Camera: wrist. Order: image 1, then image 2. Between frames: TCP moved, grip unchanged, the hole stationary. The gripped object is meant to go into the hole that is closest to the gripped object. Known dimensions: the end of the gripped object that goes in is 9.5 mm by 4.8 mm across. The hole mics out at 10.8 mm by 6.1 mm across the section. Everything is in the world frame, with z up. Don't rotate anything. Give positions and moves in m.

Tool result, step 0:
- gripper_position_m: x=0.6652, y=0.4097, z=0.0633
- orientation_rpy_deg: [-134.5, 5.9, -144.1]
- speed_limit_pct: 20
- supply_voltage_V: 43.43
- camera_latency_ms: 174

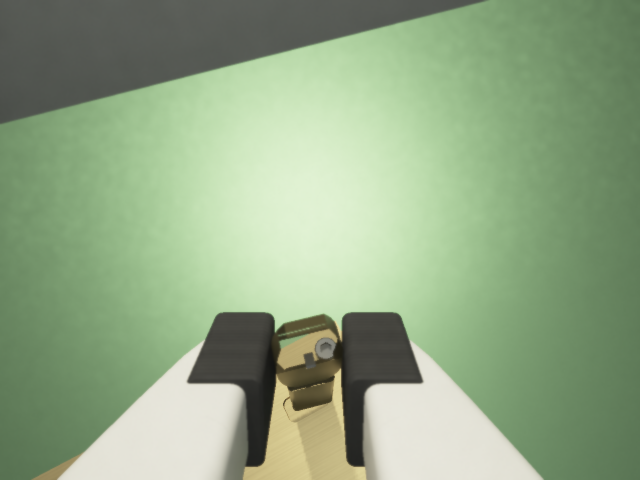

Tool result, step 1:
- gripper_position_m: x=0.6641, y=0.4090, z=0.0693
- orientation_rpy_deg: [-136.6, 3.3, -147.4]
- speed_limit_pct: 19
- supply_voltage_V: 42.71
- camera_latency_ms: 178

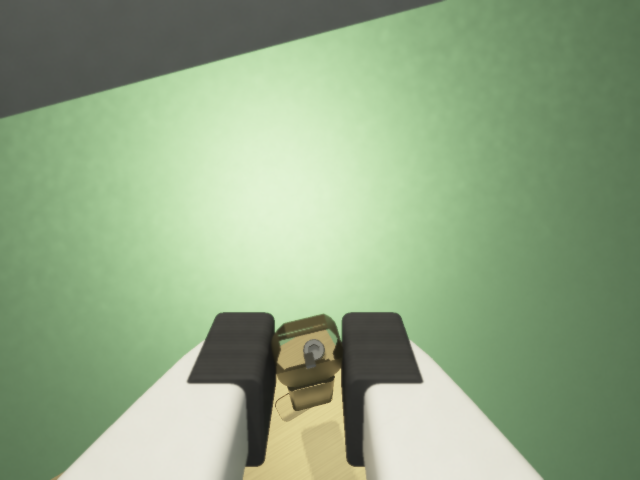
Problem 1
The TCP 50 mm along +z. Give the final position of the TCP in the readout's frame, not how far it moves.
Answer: x=0.6641, y=0.4090, z=0.1193

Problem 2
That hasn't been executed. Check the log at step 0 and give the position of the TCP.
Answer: x=0.6652, y=0.4097, z=0.0633
